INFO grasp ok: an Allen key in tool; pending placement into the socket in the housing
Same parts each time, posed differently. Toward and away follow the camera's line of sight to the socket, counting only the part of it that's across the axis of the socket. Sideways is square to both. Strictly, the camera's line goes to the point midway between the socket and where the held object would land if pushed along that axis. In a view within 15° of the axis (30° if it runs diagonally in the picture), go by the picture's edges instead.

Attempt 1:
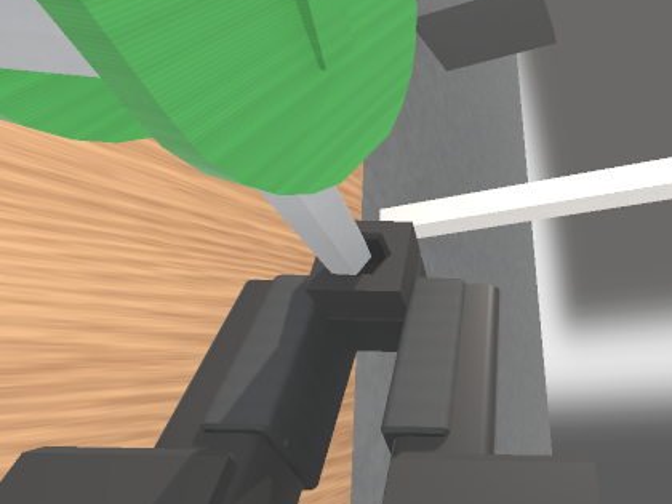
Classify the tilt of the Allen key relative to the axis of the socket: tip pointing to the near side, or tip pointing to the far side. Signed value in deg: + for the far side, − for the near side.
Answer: +13.6
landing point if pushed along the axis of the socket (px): (350, 258)

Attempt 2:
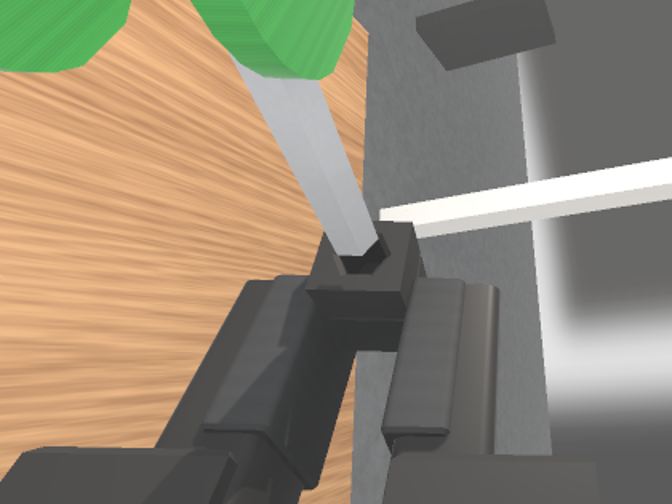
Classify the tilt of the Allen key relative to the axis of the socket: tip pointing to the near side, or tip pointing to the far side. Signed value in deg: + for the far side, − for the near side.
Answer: 0.0
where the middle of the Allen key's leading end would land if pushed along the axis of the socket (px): (361, 253)

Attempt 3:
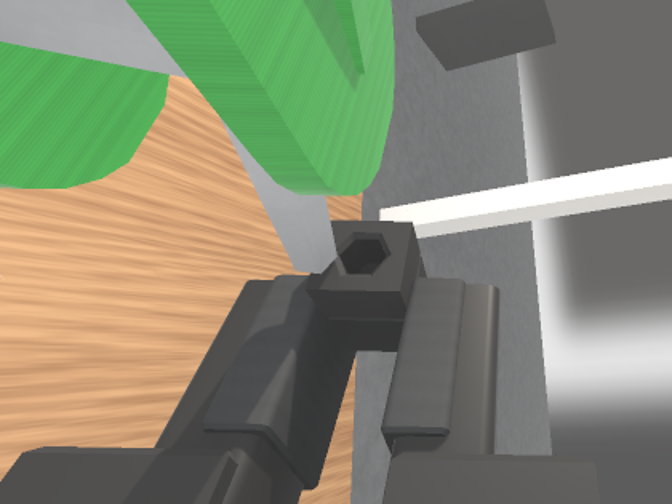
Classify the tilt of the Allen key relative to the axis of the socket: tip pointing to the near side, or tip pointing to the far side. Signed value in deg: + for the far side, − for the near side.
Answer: +18.0
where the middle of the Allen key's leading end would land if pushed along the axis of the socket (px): (315, 257)

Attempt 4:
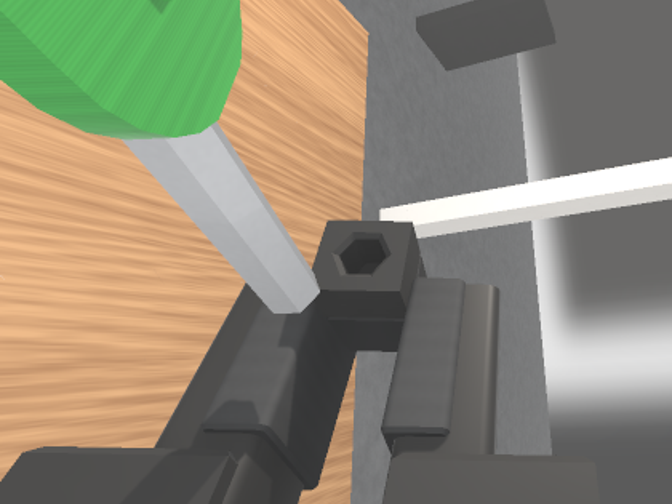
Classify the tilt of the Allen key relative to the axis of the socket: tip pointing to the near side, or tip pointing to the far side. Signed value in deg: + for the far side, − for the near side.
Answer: -3.6
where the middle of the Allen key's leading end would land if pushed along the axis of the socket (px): (307, 309)

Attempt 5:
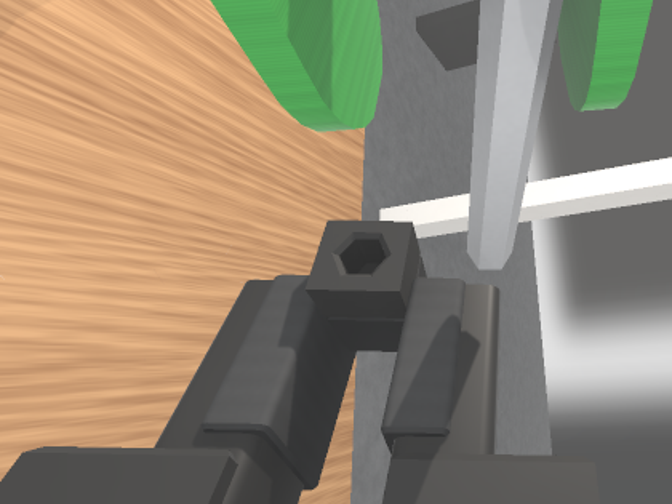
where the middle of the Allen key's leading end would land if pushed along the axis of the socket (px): (489, 254)
